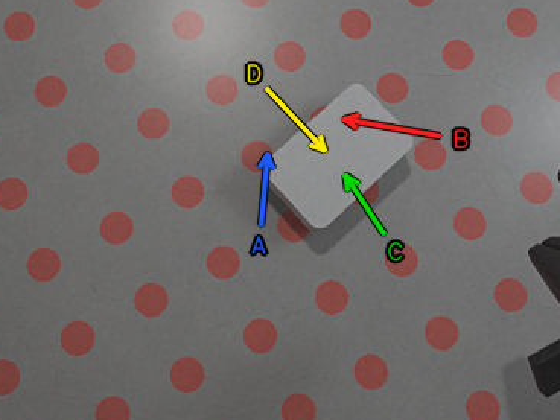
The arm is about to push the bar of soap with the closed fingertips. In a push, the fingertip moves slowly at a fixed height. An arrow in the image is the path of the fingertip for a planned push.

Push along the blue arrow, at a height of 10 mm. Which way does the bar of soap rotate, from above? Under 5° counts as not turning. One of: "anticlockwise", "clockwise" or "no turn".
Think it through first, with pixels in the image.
The push goes from (261, 224) to (267, 154).
In the image, it goes mostly up.
The center of mass is at (335, 158).
The push's line passes left of the center of mass.
Pushing up, left of the center of mass, turns it clockwise.
Answer: clockwise
